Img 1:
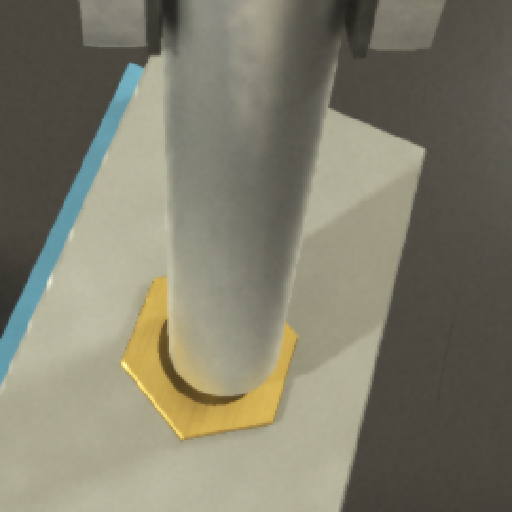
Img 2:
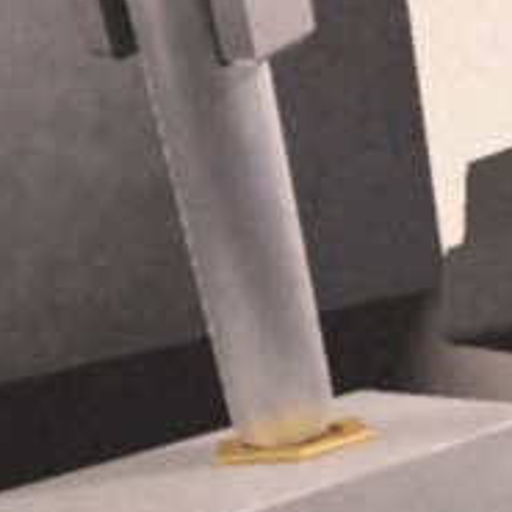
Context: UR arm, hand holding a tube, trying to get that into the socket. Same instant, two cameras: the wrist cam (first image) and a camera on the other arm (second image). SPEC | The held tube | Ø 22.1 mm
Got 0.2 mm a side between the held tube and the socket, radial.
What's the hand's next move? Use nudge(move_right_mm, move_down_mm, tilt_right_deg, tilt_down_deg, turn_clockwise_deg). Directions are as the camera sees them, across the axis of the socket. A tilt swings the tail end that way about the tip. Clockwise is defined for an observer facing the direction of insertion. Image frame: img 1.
nudge(-1.3, -0.1, 11, 17, 0)
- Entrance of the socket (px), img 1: [213, 348]
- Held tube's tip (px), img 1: [224, 345]
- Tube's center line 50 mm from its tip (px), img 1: [238, 178]
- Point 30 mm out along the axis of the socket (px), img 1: [254, 310]
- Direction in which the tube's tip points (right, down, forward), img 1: [-0.01, 0.65, 0.76]
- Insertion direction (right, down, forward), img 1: [-0.21, 0.40, 0.90]
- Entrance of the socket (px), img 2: [292, 436]
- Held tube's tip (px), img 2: [284, 418]
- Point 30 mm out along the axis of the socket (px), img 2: [268, 298]
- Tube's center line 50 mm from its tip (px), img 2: [236, 201]
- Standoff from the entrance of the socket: 4.0 mm
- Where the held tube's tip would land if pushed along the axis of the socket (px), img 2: [287, 436]
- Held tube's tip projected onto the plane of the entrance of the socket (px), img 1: [219, 349]
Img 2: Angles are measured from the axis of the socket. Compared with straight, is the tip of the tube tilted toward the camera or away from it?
The tip is tilted 20° away from the camera.
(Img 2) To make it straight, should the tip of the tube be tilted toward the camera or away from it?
The tip should be tilted 20° toward the camera.
